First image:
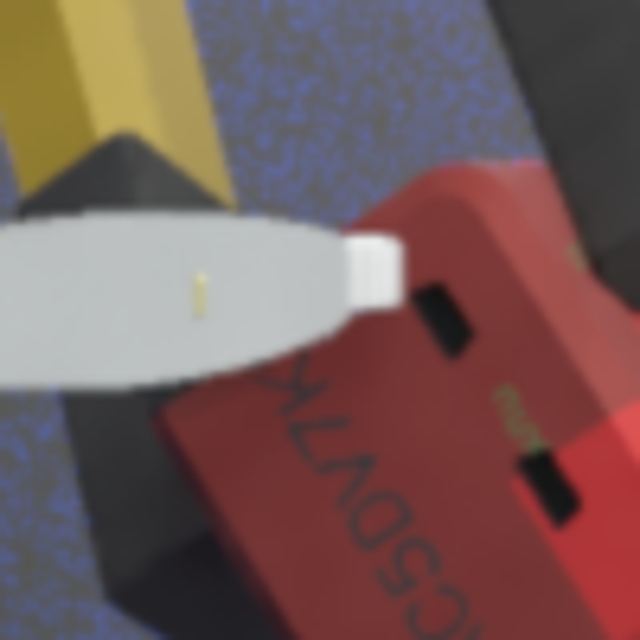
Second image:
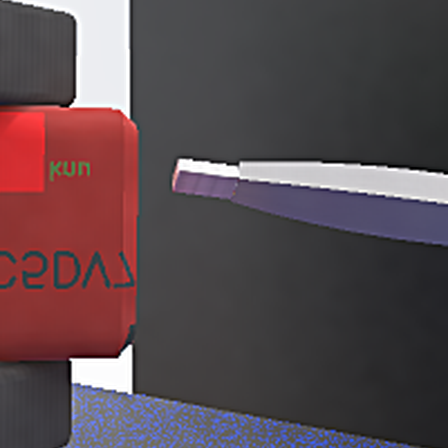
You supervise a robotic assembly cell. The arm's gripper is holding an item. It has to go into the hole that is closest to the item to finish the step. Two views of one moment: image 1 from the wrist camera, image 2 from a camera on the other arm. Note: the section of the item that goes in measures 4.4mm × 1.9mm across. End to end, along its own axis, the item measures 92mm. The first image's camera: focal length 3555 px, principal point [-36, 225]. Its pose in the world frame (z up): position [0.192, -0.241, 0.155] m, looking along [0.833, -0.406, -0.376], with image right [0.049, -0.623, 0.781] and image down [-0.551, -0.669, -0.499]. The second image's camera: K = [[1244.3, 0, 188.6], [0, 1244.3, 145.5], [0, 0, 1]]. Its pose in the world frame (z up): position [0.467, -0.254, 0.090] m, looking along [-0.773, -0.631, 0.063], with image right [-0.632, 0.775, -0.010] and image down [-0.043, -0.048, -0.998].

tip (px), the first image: [386, 273]
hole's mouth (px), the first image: [443, 318]
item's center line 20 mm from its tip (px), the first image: [214, 289]
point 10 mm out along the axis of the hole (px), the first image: [387, 326]
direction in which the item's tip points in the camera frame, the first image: [0.55, -0.03, 0.83]
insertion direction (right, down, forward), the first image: [0.43, -0.02, 0.90]
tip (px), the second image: [176, 174]
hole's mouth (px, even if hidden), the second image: [128, 173]
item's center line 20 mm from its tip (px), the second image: [351, 197]
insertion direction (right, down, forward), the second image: [-0.98, -0.01, -0.21]
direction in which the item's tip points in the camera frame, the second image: [-0.98, -0.14, -0.15]
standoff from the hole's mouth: 4.8 mm
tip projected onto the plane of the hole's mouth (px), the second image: [133, 173]
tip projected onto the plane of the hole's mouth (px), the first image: [412, 270]

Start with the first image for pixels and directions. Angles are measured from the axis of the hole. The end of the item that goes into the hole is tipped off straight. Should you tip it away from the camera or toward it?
away

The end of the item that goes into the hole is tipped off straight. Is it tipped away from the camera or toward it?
toward

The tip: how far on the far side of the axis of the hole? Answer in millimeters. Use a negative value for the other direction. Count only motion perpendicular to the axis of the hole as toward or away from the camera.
1.5

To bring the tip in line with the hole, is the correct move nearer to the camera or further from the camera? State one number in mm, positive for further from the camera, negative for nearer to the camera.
-1.5

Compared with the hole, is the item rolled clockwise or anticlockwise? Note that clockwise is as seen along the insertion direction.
clockwise

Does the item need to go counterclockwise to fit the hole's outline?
Yes

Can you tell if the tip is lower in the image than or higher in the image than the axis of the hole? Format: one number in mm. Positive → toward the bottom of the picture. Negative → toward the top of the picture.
-3.0

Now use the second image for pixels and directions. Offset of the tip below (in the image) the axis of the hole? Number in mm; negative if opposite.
0.1
